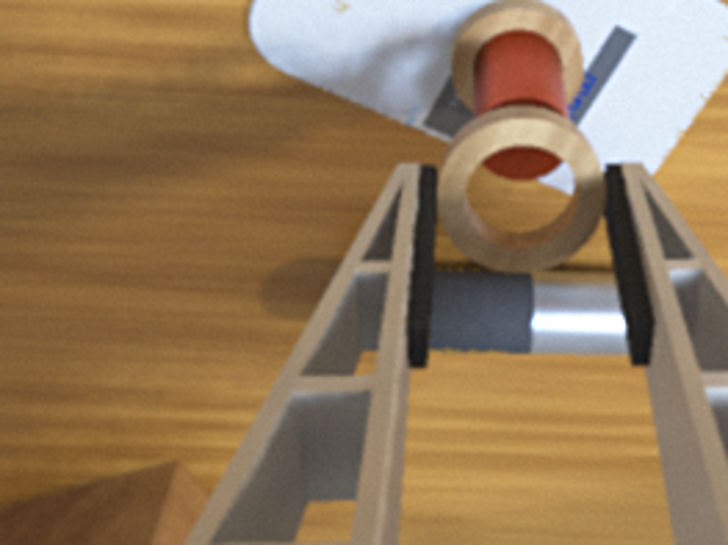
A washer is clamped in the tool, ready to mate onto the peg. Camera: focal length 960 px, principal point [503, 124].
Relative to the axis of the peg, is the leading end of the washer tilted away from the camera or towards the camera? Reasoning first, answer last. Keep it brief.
If it were straight, the washer would be seen about 35° from end-on
It's seen about 24° from end-on
Its rear end leans 35 - 24 = 11° towards the camera, so its leading end points away from the camera
Answer: Away
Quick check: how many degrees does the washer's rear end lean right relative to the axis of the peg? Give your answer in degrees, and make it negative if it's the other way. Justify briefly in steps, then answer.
Leading end at [519, 182]
10 mm back along its center line: [523, 210]
If it were straight, that would be at [521, 221]
The difference has a component of 2.8 px right
At about 6.82 px/mm, that's 2.8 / 6.82 = 0.4 mm
Its rear end leans asin(0.4 / 10) = 2° that way, so its leading end points left
Answer: 2
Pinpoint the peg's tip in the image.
[522, 140]
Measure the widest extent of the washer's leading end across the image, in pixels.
164
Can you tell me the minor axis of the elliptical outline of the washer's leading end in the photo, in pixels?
149
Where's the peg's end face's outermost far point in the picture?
[525, 181]
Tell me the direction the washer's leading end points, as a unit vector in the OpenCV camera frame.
[-0.05, -0.35, 0.94]
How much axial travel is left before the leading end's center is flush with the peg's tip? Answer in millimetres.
13.8 mm
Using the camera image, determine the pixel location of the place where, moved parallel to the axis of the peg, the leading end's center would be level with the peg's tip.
[516, 135]
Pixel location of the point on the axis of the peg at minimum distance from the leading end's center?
[526, 188]
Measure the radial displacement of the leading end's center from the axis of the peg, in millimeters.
1.6
